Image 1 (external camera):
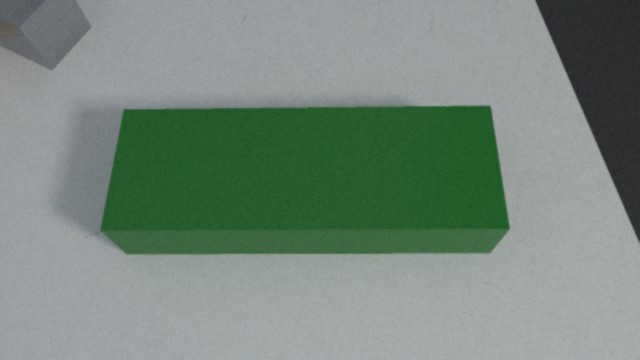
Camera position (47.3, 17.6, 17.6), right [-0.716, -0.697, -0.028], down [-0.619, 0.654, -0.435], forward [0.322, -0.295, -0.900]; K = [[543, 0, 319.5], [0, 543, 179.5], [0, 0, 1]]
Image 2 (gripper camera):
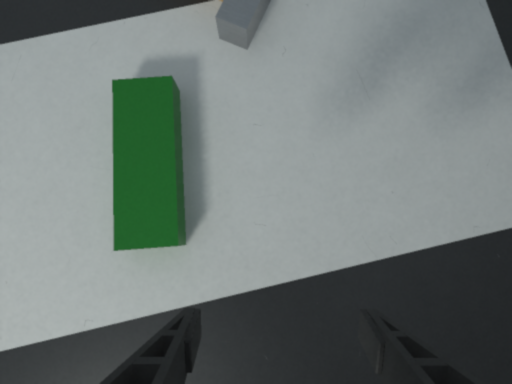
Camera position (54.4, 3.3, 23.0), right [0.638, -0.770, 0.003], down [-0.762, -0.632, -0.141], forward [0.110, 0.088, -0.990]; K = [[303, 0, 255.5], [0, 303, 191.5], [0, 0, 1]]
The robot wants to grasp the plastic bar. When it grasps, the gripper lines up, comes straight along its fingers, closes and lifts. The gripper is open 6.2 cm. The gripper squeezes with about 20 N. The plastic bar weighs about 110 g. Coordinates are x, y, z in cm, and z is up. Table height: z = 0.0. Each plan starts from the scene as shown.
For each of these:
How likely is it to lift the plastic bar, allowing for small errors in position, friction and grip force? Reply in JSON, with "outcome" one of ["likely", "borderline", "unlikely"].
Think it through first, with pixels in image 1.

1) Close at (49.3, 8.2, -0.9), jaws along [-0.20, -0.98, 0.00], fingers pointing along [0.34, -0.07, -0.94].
Open fingertips: (406, 242) and (534, 153)
Their height above the table: -0.9 cm
Way in: a finger hits the plastic bar at (434, 229).
Answer: {"outcome": "unlikely"}

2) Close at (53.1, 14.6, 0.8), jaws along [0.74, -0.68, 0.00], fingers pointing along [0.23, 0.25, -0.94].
Open fingertips: (272, 150) and (275, 328)
Their height above the table: 0.8 cm
Way in: a finger hits the plastic bar at (302, 113).
Answer: {"outcome": "unlikely"}

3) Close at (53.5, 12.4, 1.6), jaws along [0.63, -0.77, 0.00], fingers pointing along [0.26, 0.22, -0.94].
Open fingertips: (299, 259) and (317, 91)
Their height above the table: 1.6 cm
Way in: clear.
The fingers overlap it by 0.9 cm from their tips.
Width at the pads: 4.4 cm
Once gripped, the pads press on it about 5° from head-on.
Weight: about 110 g
Center of mass: (306, 181)
The pads can hold that.
Answer: {"outcome": "likely"}

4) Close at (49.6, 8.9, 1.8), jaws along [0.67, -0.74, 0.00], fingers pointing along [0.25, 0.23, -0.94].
Open fingertips: (479, 263) and (464, 91)
Their height above the table: 1.8 cm
Way in: clear.
The fingers overlap it by 0.8 cm from their tips.
Width at the pads: 4.3 cm
Once gripped, the pads press on it head-on.
Weight: about 110 g
Center of mass: (306, 181)
The pads can hold that.
Answer: {"outcome": "likely"}

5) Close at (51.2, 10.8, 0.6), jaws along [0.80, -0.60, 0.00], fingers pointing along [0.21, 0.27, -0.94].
Open fingertips: (374, 118) and (412, 283)
Their height above the table: 0.6 cm
Way in: clear.
The fingers overlap it by 2.0 cm from their tips.
Width at the pads: 4.6 cm
Once gripped, the pads press on it about 10° from head-on.
Weight: about 110 g
Center of mass: (306, 181)
The pads can hold that.
Answer: {"outcome": "likely"}
